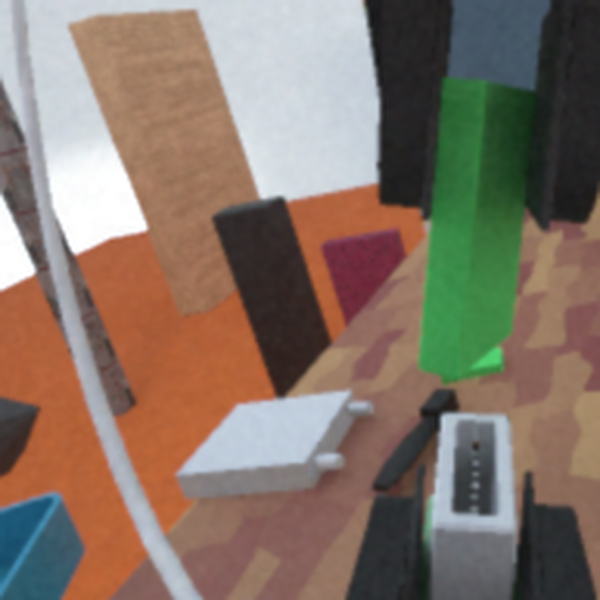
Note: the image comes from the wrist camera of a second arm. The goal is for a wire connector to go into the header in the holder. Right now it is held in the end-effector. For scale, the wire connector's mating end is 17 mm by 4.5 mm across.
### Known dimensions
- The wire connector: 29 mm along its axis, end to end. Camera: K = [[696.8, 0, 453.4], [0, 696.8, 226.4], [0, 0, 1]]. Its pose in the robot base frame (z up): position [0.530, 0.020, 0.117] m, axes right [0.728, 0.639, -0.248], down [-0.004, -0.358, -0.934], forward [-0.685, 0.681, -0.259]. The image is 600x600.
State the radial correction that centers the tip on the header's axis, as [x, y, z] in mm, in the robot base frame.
[1.7, 0.1, -0.4]

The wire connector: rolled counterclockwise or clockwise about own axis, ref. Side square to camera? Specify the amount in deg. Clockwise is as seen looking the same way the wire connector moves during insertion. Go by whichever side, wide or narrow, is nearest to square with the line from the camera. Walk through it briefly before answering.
Across its tip, its midline runs from (449, 347) to (487, 356)
Square to the camera, that would run from (448, 349) to (488, 354)
So it's rolled about 20° clockwise
Answer: 20° clockwise

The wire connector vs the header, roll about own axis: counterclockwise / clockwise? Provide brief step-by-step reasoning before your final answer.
Across its tip, its midline runs from (449, 347) to (487, 356)
Matched to the header, that would run from (448, 349) to (488, 353)
So it's rolled about 22° clockwise
Answer: clockwise

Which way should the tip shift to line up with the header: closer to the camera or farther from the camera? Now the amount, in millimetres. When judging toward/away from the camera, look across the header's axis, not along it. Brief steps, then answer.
Tip at (468, 351), header at (475, 462)
Gap along the axis ≈ 13.4 mm
Pushed straight in, it lands at (463, 456)
Its miss has a component of 5.1 px farther from the camera
Scale that way ≈ 5.28 px/mm
Offset = 5.1 / 5.28 = 1.0 mm
Answer: 1.0 mm closer

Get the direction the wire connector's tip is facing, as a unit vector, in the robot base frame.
[-0.18, -0.30, -0.94]

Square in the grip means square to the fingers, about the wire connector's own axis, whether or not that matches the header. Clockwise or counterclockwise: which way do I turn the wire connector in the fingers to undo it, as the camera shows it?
counterclockwise

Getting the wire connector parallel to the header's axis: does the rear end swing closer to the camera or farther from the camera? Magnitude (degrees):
7° closer

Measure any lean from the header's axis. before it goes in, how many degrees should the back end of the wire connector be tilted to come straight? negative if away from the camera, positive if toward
+7°

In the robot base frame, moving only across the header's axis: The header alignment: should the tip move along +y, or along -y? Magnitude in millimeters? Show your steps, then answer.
Move right ≈ 1.4 mm, along [0.75, 0.59, -0.29]
Move farther from the camera ≈ -1.0 mm, along [-0.62, 0.79, 0.01]
y: 1.4 × 0.59 + -1.0 × 0.79 = 0.0 mm
Answer: 0.0 mm

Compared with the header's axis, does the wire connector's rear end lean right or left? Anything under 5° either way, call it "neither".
neither

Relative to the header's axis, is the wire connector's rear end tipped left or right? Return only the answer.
right
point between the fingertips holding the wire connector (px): (481, 210)
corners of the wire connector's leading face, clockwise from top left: (415, 370), (477, 328), (512, 336), (457, 381)
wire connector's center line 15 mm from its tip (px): (481, 217)
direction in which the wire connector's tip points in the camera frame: [-0.09, 0.98, 0.17]
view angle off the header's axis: 55°
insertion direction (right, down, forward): [-0.04, 0.96, 0.29]
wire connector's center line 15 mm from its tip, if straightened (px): (475, 221)
